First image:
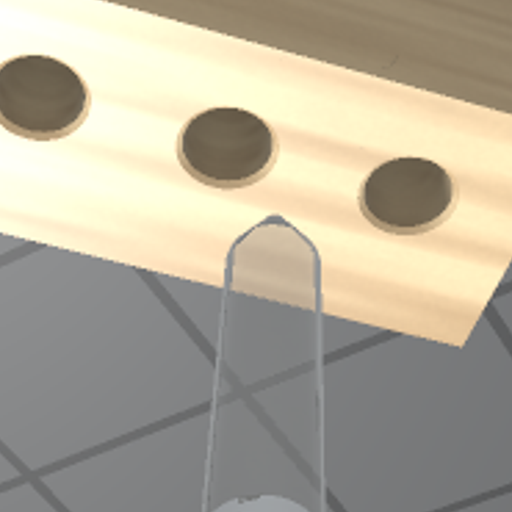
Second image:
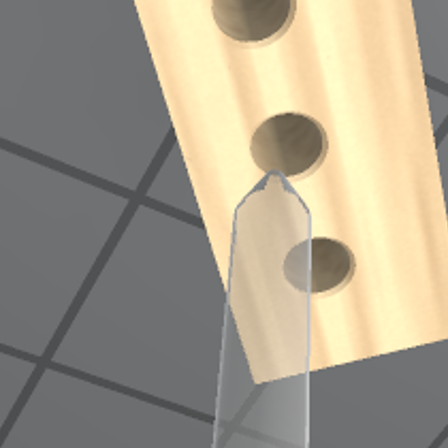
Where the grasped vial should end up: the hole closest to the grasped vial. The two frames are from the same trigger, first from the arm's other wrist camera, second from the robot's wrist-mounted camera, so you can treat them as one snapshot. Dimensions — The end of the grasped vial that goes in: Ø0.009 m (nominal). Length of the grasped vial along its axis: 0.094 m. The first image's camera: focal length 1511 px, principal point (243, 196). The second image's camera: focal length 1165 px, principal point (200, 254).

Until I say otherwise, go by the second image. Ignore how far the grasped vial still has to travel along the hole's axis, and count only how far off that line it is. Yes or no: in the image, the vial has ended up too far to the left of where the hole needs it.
Yes
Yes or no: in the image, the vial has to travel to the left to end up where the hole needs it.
No
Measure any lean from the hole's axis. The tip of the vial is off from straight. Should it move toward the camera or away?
away
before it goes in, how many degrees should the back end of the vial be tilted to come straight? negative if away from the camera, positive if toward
+4.3°
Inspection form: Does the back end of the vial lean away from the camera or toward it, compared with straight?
The back end leans 4.3° away from the camera.
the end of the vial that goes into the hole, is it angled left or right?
right
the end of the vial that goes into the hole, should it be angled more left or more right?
left
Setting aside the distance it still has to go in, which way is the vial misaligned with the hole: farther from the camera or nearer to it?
Nearer
